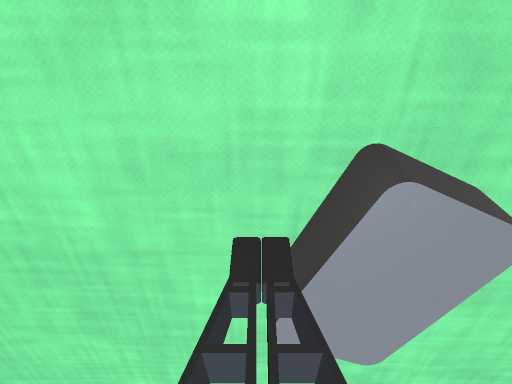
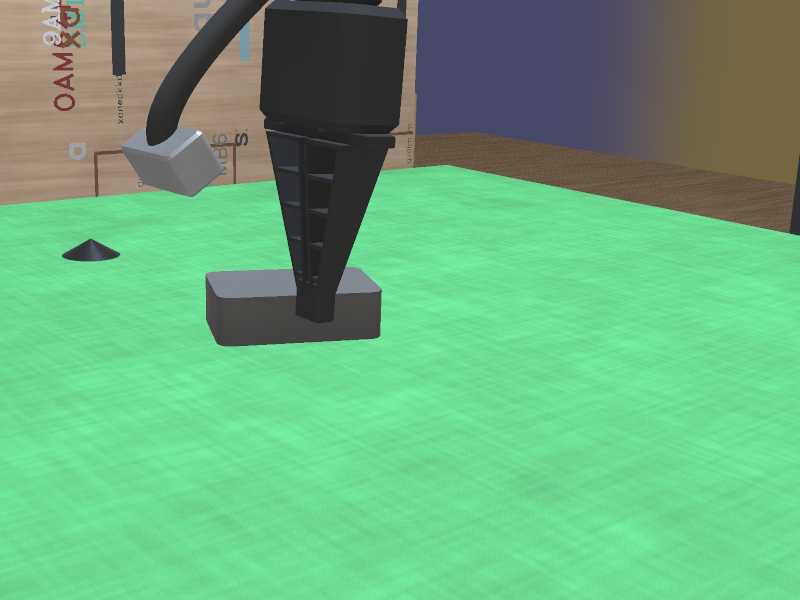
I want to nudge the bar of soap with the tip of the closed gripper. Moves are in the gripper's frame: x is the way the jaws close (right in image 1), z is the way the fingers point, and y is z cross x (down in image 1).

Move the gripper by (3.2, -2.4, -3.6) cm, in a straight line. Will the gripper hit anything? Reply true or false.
false

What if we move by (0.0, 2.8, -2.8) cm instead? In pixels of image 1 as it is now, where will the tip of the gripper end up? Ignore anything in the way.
(262, 359)
